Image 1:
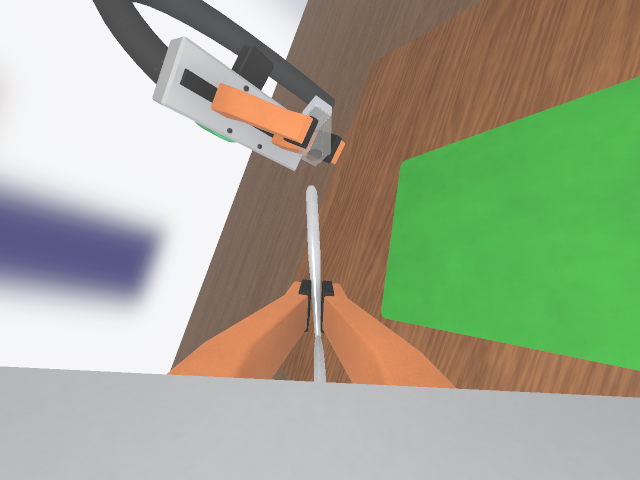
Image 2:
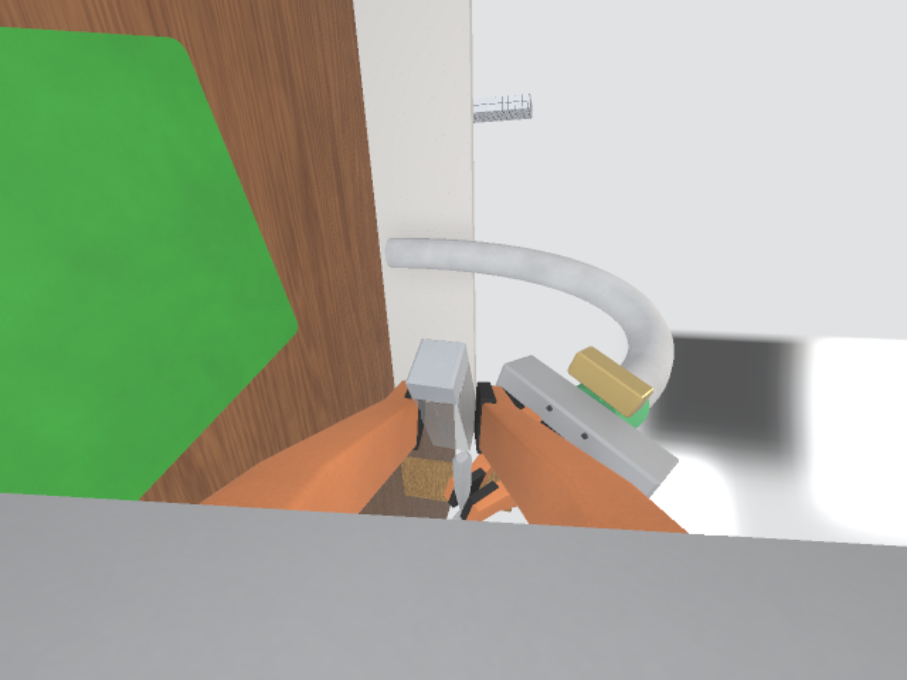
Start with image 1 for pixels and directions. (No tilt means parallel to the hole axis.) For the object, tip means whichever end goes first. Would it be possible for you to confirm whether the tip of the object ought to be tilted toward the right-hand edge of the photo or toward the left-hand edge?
It ought to be tilted toward the right-hand edge.
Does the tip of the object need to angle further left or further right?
Further right
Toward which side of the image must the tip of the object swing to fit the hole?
Right
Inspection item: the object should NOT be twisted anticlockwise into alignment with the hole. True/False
True
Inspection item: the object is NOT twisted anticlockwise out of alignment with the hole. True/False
False
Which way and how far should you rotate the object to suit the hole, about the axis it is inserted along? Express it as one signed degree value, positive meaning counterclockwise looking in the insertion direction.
-35.7°
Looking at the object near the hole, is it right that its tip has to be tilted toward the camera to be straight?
No
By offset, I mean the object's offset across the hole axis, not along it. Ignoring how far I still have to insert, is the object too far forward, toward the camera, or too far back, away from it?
It's too far back.
